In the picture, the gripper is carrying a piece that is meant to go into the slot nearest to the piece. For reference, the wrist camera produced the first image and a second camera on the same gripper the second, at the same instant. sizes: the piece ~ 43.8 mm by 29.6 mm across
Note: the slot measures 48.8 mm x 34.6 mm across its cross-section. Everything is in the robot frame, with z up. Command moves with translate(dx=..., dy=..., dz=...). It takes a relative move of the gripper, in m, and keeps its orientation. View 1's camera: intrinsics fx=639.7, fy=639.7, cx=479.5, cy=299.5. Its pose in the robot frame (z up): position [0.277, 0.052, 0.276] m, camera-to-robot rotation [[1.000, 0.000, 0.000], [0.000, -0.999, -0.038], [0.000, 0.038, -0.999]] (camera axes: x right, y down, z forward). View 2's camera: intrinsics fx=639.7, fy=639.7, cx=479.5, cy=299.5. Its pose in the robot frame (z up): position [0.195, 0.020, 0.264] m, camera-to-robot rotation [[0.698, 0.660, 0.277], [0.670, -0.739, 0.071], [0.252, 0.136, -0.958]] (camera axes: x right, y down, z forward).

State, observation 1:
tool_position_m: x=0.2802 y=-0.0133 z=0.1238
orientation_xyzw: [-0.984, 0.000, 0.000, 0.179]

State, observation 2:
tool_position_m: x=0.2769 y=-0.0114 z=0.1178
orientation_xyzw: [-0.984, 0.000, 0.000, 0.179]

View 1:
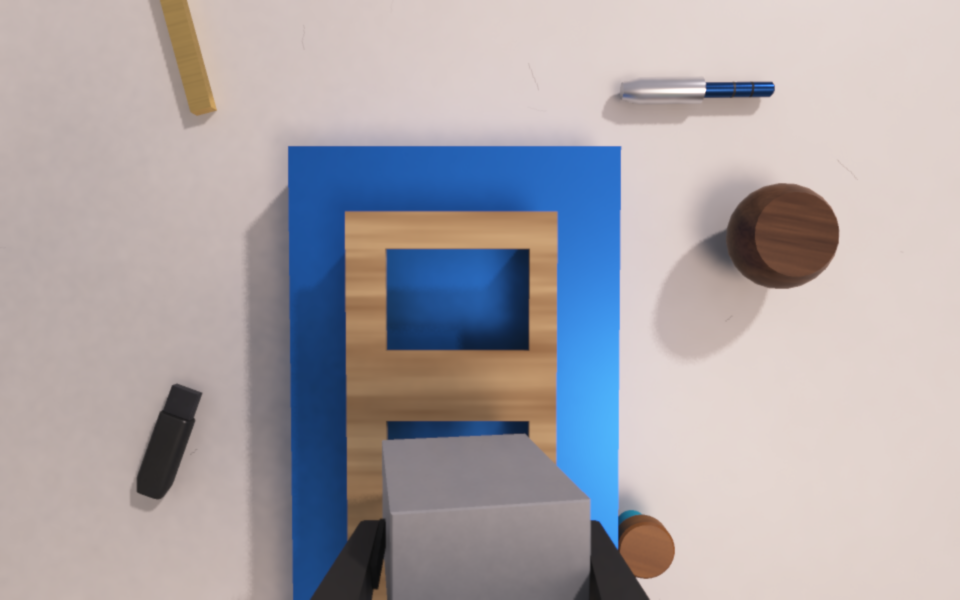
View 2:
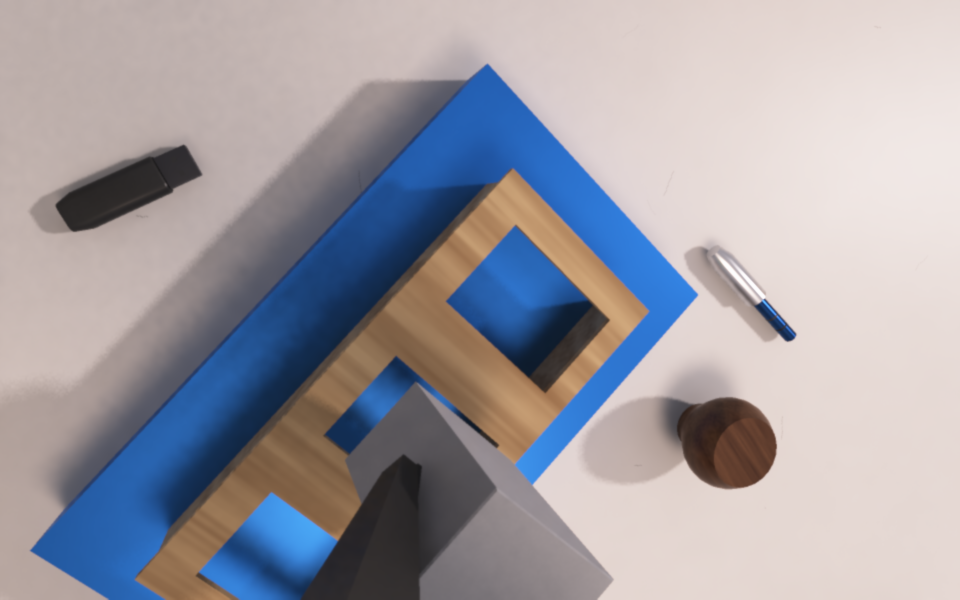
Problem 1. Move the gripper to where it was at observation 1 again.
translate(dx=0.0033, dy=-0.0019, dz=0.0060)

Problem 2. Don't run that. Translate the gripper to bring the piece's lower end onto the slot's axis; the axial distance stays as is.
translate(dx=0.0001, dy=-0.0028, dz=0.0000)

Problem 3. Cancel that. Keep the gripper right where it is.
translate(dx=0.0000, dy=0.0000, dz=0.0000)
